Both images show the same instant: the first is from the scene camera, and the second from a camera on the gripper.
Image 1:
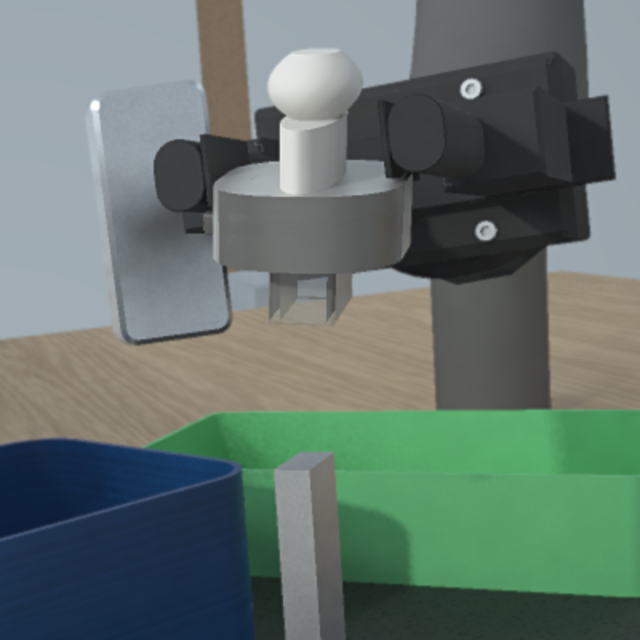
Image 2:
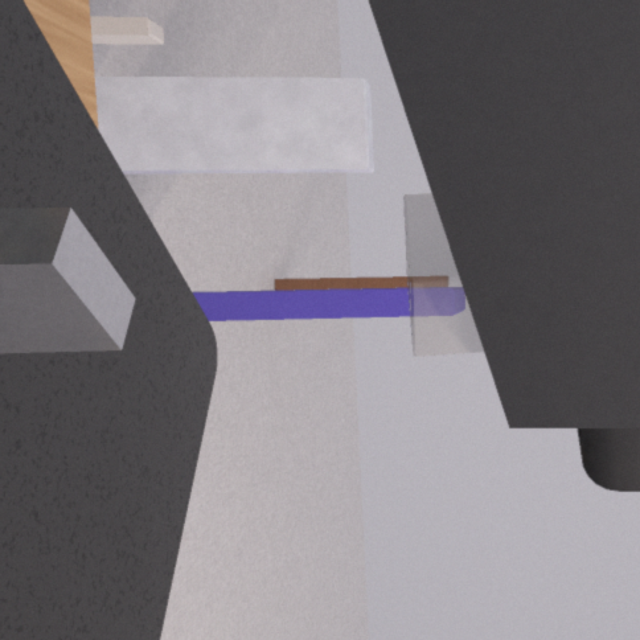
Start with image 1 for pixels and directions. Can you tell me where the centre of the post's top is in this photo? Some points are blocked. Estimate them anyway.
[304, 461]
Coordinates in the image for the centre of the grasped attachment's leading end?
[311, 310]
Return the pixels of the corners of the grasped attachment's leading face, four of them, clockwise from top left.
[290, 295], [352, 298], [334, 326], [268, 323]
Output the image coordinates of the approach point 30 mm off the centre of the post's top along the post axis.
[294, 312]
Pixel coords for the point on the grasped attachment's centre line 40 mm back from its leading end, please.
[315, 93]
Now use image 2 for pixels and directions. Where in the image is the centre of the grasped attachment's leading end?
[408, 280]
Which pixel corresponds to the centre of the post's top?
[97, 282]
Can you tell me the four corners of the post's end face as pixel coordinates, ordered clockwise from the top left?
[70, 207], [135, 298], [121, 350], [52, 263]
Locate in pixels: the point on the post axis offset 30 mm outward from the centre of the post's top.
[381, 277]
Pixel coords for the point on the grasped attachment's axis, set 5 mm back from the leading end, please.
[449, 278]
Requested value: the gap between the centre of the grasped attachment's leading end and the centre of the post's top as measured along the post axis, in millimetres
31.3 mm
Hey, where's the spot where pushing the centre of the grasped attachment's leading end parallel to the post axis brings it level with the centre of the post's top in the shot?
[144, 285]
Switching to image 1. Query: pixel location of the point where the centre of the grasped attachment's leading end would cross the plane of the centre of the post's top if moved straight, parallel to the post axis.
[321, 471]
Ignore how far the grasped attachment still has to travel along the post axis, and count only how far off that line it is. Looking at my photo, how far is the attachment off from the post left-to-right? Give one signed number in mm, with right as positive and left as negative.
+3.2 mm
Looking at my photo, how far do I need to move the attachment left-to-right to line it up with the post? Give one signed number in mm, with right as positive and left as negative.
-3.2 mm
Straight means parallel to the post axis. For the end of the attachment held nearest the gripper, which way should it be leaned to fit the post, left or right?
left
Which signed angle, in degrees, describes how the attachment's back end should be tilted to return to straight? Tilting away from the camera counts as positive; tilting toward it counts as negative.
+8°
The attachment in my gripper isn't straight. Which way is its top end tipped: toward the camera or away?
Toward the camera.
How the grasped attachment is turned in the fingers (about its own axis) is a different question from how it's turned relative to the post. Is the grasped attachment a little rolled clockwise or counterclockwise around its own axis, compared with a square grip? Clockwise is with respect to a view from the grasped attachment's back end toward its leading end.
counterclockwise
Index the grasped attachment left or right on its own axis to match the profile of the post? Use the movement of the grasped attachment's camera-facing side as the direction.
left
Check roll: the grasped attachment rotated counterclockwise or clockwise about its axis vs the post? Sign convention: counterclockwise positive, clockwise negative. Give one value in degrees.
7
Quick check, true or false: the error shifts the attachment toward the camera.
True
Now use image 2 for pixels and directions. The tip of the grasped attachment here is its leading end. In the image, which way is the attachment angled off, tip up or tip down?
Tip down
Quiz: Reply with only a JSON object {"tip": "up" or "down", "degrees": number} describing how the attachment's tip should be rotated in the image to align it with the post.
{"tip": "up", "degrees": 2}
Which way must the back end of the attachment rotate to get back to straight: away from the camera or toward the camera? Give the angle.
Toward the camera, 9°
